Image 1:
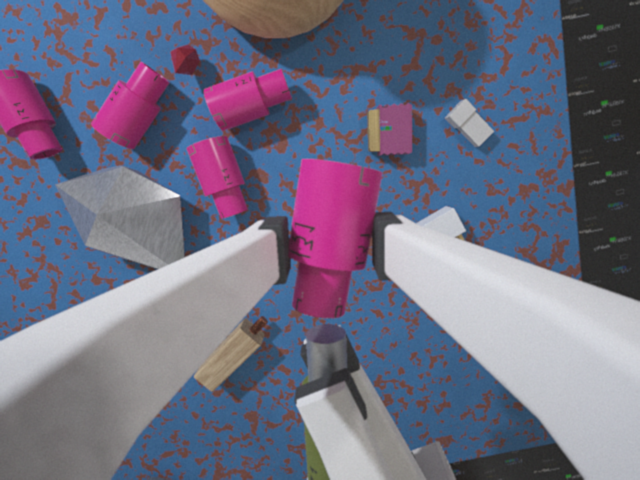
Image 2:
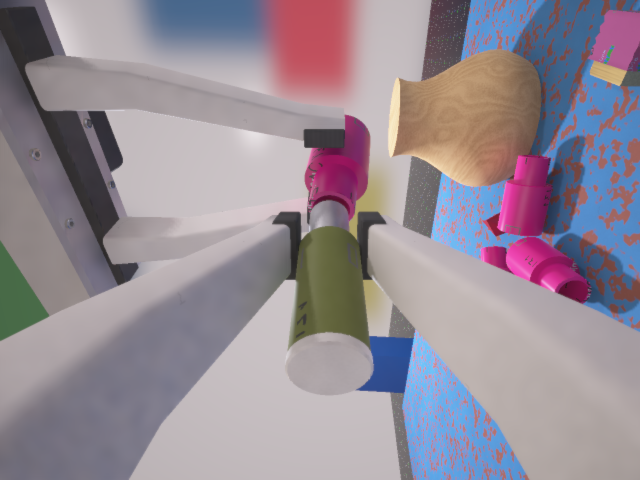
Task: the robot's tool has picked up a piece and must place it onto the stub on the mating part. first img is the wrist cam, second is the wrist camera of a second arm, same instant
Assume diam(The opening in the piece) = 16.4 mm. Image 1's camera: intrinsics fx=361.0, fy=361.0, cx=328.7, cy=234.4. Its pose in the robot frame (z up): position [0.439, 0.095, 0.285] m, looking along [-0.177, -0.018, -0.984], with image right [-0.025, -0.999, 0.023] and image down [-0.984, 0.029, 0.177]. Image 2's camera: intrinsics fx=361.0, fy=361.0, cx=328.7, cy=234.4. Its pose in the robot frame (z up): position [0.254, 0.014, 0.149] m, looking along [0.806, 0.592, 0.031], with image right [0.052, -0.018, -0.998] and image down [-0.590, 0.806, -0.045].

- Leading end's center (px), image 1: [318, 308]
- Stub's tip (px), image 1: [325, 333]
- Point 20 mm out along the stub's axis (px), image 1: [323, 284]
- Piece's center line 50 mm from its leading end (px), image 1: [339, 178]
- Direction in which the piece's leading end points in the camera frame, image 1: [-0.16, 0.98, 0.11]
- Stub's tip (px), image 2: [329, 217]
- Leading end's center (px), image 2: [331, 209]
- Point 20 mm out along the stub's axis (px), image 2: [329, 193]
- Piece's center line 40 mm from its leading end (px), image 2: [340, 155]
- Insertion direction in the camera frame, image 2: [0.00, 0.58, -0.82]
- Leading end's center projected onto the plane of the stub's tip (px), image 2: [331, 222]
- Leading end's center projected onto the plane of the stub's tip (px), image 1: [319, 332]

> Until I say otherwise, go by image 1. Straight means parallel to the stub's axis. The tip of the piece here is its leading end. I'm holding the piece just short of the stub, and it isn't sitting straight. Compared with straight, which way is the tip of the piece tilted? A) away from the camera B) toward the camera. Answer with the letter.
B

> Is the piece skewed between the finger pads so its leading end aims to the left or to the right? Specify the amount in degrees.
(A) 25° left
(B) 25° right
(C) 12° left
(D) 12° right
C

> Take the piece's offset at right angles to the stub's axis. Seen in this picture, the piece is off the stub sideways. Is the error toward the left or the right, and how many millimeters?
Toward the left, 2.4 mm

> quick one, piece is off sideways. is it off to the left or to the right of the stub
to the left

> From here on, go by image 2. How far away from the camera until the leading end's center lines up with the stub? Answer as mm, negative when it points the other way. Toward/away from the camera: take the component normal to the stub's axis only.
-2.5

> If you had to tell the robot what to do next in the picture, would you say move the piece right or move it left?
I'd say move it left.

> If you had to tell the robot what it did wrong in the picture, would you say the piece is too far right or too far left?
I'd say it's too far right.
